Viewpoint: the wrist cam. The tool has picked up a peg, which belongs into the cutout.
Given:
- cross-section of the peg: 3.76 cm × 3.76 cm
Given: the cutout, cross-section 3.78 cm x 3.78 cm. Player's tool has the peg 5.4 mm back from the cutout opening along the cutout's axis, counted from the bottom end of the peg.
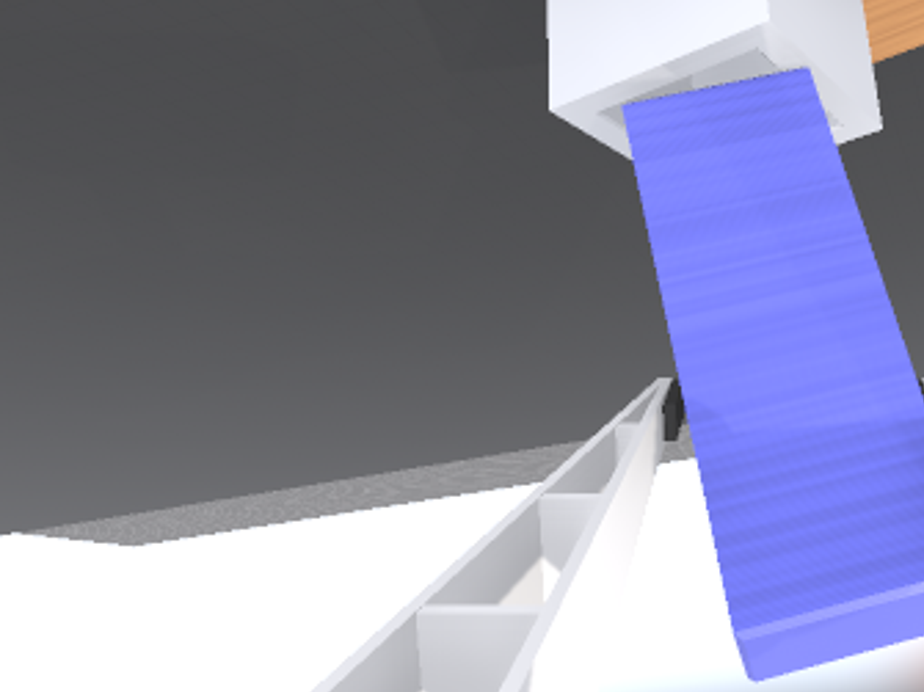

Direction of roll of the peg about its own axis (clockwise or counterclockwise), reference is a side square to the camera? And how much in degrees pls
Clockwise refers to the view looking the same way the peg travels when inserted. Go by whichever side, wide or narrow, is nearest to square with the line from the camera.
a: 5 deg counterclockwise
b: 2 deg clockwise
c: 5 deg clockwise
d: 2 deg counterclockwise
c
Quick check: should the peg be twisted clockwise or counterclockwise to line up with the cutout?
counterclockwise
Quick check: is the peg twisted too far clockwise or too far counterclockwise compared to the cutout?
clockwise
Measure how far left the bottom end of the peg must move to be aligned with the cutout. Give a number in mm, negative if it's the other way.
-1
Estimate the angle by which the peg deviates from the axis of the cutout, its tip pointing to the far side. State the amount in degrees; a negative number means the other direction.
9
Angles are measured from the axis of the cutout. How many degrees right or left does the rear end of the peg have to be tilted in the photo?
8° left.
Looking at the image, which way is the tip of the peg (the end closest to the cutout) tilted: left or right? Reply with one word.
left
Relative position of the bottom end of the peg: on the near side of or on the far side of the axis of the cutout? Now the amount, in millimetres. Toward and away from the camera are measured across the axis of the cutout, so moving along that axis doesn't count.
near side, 1 mm
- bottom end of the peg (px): [722, 139]
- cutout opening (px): [724, 120]
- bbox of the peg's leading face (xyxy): [627, 67, 803, 204]
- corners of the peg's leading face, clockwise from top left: [627, 103], [801, 67], [803, 171], [651, 204]
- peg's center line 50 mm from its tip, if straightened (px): [742, 366]
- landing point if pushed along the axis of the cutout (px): [720, 117]
